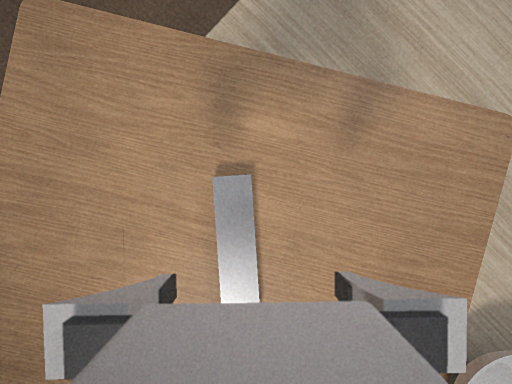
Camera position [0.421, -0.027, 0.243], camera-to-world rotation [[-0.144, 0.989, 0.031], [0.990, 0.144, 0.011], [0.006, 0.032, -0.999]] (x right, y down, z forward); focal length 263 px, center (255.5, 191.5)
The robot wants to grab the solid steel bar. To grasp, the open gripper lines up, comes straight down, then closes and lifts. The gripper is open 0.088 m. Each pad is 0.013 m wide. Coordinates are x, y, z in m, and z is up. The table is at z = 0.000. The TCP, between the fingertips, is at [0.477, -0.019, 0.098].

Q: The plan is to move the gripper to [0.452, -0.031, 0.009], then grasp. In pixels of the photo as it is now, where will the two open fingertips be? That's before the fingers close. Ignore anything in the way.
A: [196, 217] and [294, 216]

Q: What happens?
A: It's held firmly, and lifts cleanly.
